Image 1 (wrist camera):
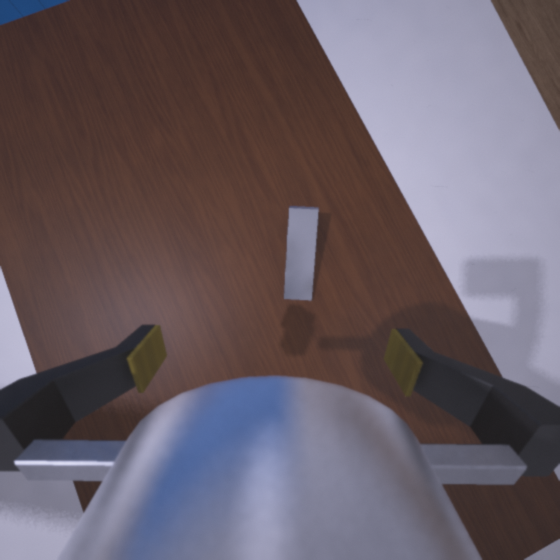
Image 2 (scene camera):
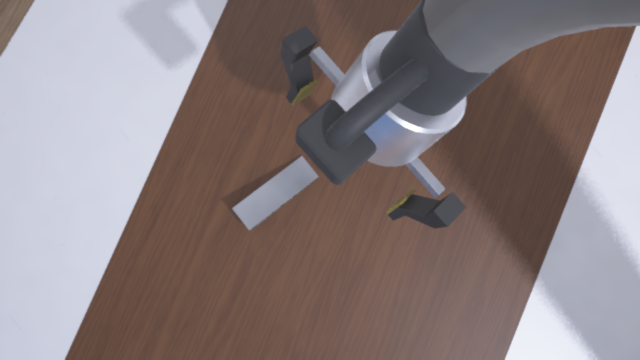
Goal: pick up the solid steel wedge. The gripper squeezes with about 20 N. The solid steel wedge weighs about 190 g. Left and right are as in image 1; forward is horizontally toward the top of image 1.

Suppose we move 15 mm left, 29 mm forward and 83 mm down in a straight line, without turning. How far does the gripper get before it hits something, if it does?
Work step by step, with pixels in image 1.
Path of the gripper's tip: (276, 342) to (259, 291)
Height above the table: 94 mm to 11 mm
Nothing is in the way.
Answer: All the way
